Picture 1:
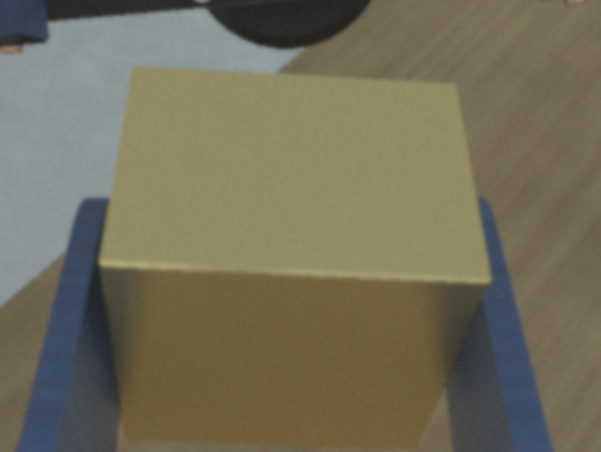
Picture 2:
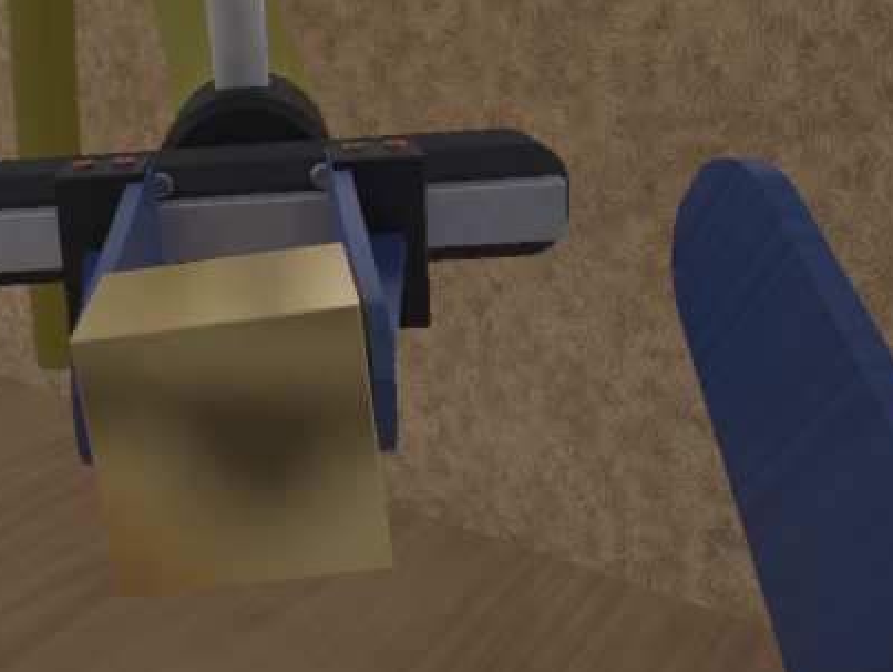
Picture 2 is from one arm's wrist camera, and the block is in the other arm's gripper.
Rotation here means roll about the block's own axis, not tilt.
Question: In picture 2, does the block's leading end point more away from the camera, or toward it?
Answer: Toward

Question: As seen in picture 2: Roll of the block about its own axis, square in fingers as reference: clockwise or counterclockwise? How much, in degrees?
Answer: Counterclockwise, 4 degrees

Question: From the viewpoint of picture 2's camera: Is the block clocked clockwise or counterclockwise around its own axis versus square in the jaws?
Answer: Counterclockwise

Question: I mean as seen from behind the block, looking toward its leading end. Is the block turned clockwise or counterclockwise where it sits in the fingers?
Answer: Clockwise
